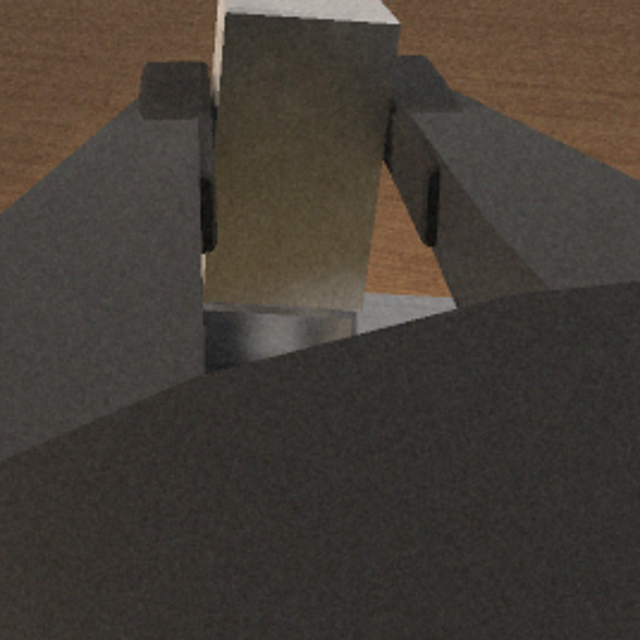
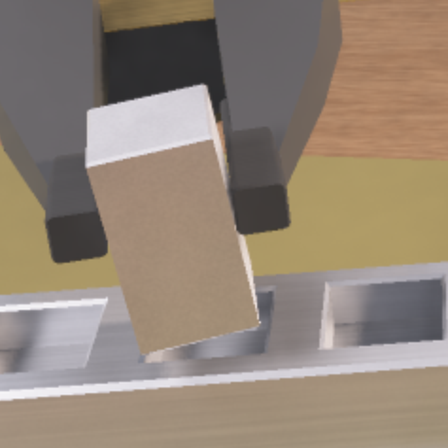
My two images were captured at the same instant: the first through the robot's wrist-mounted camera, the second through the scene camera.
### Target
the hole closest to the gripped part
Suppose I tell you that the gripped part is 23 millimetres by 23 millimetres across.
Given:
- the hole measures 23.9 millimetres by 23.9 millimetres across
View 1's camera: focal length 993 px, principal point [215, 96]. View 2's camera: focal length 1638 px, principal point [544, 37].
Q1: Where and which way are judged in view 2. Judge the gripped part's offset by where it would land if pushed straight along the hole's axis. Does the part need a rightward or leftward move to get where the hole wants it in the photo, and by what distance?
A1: Rightward, 1.9 mm
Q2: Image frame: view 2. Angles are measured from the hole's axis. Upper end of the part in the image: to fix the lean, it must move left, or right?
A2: right
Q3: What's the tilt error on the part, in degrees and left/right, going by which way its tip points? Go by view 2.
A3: 5° right
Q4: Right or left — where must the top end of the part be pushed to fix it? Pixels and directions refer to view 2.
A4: It must be pushed to the right.
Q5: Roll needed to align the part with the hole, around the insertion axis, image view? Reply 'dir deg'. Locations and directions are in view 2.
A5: cw 10
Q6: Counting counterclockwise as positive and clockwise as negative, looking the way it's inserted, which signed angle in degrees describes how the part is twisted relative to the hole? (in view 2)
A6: 10°
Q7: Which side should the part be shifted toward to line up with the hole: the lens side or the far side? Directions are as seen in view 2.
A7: the far side
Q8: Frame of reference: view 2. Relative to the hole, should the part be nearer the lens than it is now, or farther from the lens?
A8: Farther
